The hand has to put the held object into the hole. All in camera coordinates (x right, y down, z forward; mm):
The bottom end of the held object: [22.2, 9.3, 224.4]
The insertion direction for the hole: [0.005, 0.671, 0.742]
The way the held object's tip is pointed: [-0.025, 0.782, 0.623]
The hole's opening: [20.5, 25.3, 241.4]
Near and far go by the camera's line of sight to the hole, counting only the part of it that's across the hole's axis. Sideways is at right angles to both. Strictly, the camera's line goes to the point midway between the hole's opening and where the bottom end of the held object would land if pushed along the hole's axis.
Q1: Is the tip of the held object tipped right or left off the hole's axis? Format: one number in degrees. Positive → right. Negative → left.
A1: 0
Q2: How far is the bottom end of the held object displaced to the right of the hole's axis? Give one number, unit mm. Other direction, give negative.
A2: 1.8
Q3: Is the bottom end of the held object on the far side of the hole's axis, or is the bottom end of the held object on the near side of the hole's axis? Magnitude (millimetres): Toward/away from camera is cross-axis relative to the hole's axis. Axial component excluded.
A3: 0.7 mm to the far side
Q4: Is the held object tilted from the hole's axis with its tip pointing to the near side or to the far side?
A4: near side
